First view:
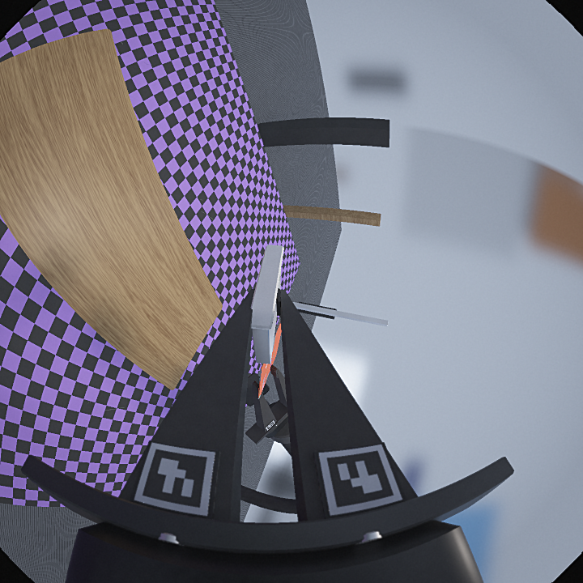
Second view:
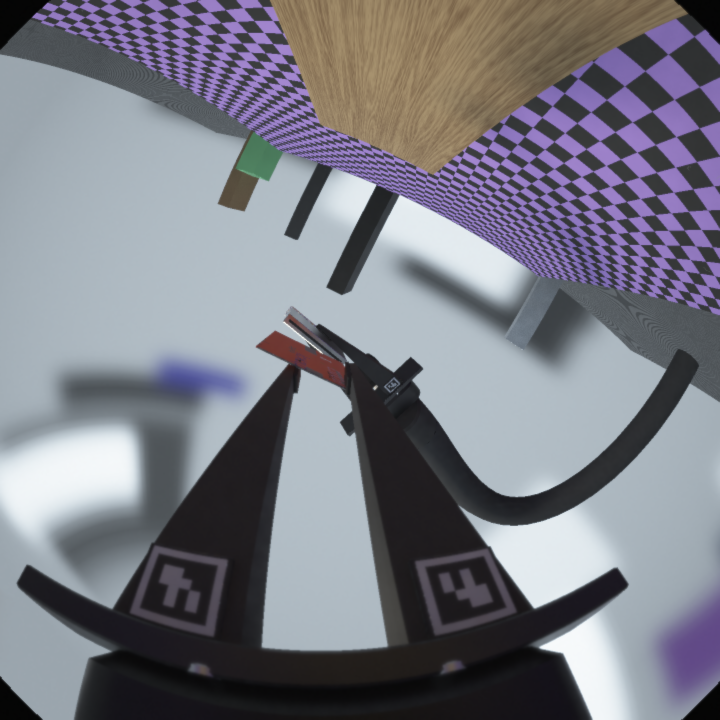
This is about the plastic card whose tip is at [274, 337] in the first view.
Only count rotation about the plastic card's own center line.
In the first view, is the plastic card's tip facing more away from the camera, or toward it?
Toward
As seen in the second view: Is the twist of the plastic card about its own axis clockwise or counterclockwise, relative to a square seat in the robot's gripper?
Clockwise
